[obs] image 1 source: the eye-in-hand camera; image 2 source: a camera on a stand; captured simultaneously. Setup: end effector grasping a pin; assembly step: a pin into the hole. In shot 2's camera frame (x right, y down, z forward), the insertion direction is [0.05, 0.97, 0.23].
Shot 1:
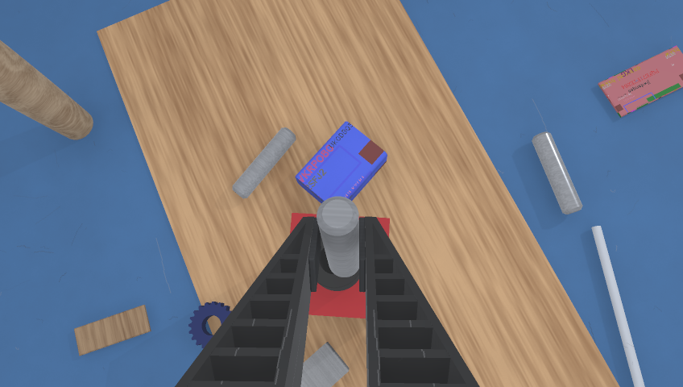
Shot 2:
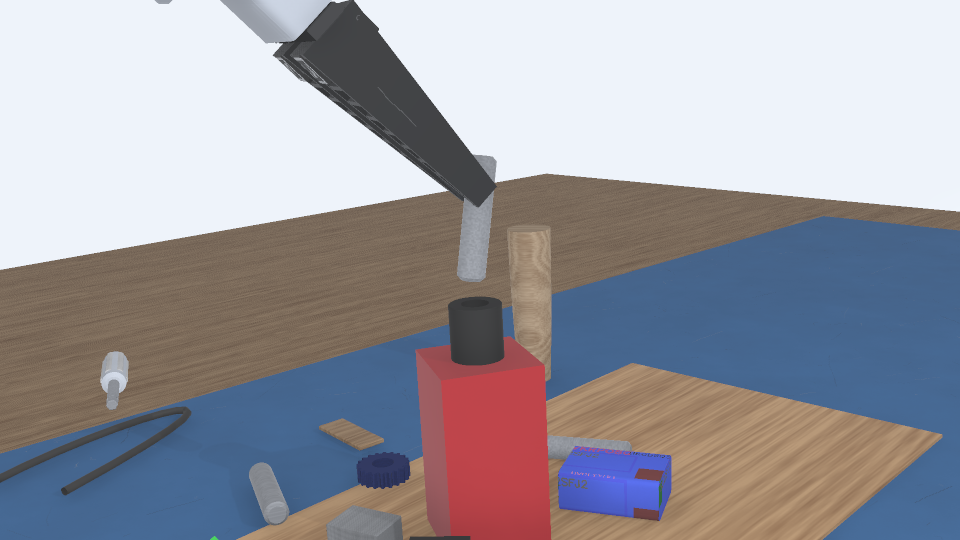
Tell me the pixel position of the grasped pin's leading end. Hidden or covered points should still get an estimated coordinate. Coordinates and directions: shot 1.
(344, 262)

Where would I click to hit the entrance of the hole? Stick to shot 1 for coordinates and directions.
(334, 258)

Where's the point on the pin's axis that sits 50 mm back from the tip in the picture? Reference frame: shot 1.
(339, 224)

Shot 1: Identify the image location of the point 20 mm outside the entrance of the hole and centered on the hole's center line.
(331, 253)

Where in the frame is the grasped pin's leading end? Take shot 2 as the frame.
(470, 280)

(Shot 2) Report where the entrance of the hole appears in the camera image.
(474, 303)

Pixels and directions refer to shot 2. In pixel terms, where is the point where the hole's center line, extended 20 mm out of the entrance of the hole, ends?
(472, 264)

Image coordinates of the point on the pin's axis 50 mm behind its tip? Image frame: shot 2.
(480, 177)

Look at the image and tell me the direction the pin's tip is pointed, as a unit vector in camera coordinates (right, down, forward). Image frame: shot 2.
[-0.10, 0.98, 0.17]

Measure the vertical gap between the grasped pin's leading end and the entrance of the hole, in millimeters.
13.4 mm

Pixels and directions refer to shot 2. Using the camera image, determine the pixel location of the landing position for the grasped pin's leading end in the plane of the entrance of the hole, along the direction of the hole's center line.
(472, 306)

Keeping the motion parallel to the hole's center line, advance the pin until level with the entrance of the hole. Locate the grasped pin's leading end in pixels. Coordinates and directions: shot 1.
(345, 265)

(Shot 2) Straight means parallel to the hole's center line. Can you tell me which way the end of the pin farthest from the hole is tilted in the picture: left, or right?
Right

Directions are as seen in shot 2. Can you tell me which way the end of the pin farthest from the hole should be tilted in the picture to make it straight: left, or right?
Left

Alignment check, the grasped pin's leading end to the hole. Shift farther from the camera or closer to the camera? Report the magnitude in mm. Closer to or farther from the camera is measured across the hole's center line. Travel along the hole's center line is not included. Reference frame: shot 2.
farther, 6.0 mm

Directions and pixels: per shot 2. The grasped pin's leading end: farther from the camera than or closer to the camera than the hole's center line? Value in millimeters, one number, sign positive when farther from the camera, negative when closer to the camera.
-6.0

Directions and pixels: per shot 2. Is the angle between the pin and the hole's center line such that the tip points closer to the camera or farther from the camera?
closer

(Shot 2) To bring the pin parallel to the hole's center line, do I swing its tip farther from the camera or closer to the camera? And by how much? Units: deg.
farther, 3°

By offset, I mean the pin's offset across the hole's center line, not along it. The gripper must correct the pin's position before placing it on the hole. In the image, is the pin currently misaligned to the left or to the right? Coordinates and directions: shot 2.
To the left
